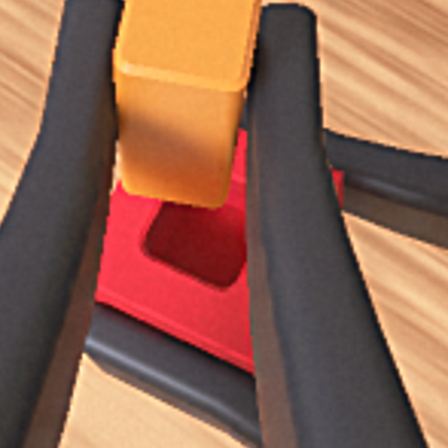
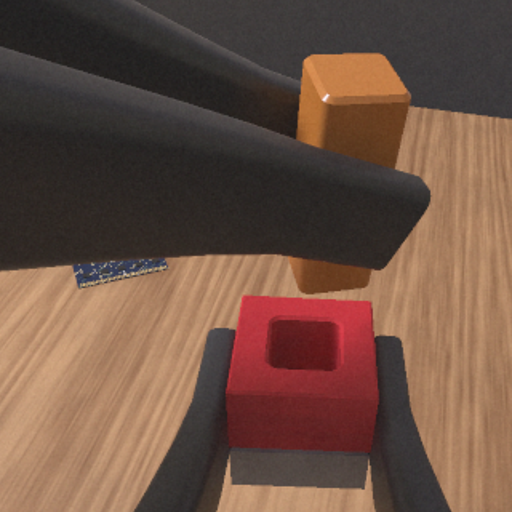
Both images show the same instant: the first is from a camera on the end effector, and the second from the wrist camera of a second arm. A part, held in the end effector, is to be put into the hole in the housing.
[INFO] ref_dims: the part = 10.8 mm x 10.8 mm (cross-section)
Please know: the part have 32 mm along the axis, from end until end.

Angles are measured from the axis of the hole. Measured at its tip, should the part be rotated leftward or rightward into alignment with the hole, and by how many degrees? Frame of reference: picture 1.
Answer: Rightward, 7°
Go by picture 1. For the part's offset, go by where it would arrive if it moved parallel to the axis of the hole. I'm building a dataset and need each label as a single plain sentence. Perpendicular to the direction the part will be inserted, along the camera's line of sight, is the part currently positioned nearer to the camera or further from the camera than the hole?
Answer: It is positioned further from the camera.
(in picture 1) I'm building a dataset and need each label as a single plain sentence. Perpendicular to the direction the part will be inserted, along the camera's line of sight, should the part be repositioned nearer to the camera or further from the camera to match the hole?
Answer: It should be repositioned nearer to the camera.
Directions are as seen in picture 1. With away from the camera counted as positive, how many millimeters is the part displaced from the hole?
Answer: 3.9 mm
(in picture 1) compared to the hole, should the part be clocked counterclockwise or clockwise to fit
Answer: clockwise
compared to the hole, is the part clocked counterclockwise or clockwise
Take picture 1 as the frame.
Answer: counterclockwise
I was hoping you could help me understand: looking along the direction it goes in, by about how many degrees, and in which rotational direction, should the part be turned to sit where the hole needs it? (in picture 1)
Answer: 16° clockwise
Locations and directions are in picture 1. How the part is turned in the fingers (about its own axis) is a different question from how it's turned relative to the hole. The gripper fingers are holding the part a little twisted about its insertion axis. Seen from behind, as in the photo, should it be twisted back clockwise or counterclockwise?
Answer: Counterclockwise
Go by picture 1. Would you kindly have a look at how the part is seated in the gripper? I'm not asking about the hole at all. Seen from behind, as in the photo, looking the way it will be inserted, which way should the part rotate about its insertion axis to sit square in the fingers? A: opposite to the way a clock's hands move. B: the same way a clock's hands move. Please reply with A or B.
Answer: A
